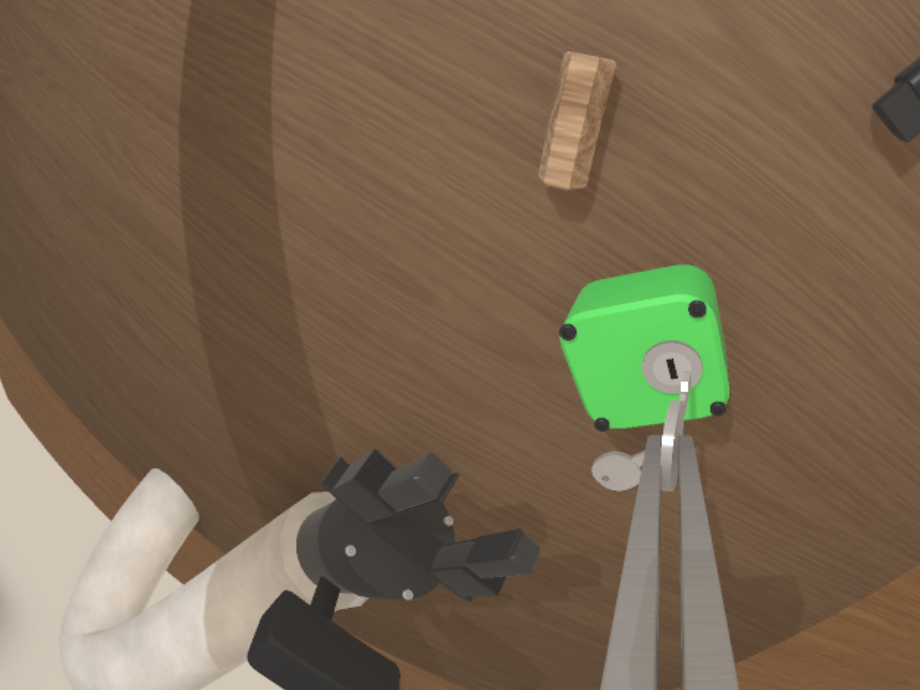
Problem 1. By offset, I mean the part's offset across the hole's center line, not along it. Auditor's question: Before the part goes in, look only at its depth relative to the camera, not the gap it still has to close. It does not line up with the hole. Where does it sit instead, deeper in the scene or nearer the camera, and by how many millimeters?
Nearer the camera, 3.5 mm
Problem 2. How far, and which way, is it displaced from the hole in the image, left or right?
5.8 mm right
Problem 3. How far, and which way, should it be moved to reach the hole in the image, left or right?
5.8 mm left
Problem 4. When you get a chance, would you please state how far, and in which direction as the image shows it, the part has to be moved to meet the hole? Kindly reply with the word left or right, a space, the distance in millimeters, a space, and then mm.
left 5.8 mm
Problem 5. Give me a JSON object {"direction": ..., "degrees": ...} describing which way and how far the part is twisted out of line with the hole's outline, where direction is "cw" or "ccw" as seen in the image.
{"direction": "cw", "degrees": 12}
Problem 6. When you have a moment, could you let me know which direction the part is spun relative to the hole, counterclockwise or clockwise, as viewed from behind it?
Clockwise
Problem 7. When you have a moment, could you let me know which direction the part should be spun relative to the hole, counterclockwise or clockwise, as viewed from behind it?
Counterclockwise
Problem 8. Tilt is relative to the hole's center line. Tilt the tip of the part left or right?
Left
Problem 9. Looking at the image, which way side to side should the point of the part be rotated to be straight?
Left
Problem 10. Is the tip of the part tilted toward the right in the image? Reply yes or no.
yes
